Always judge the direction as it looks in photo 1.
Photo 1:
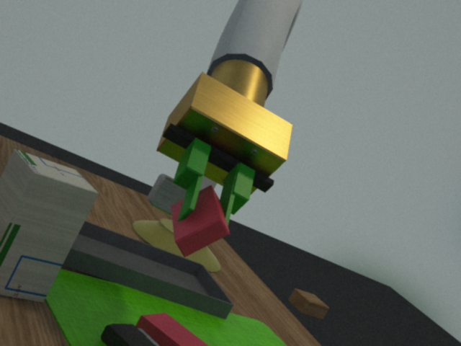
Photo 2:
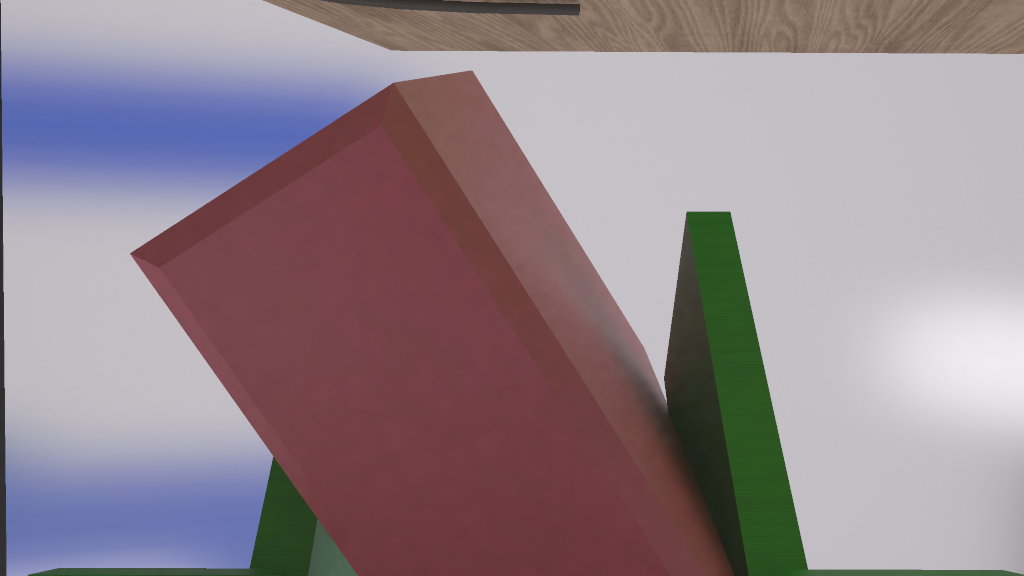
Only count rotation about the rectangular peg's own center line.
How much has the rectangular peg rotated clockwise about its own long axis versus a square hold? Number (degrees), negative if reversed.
+32

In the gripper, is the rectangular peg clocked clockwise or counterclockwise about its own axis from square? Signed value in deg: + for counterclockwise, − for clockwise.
-32

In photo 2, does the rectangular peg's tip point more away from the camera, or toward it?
away
